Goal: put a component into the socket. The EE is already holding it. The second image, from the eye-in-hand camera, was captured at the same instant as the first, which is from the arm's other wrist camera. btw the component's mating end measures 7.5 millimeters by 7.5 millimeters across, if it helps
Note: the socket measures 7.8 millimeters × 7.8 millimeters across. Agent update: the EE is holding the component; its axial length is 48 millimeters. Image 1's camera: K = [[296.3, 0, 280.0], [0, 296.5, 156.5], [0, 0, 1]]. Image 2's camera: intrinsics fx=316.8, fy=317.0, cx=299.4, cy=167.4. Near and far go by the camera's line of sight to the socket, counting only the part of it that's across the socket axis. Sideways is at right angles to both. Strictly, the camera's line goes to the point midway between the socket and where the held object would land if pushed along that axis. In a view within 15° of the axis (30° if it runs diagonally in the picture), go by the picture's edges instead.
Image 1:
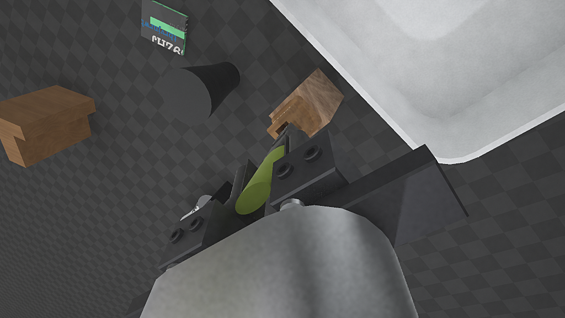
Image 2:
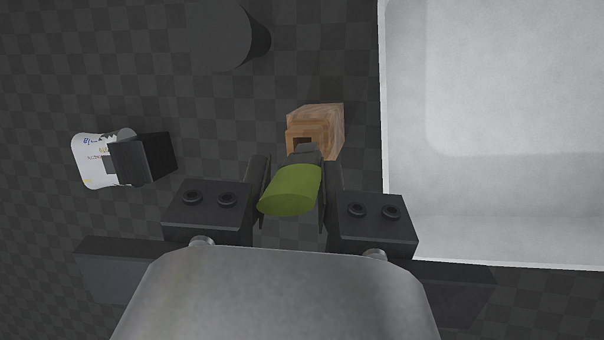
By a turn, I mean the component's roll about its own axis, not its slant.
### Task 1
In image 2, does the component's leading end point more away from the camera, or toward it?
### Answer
away
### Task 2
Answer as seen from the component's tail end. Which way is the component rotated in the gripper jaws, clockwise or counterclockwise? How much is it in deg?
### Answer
counterclockwise, 13 degrees
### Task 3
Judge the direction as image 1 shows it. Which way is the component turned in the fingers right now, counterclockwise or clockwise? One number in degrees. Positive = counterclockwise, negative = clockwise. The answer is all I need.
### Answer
13
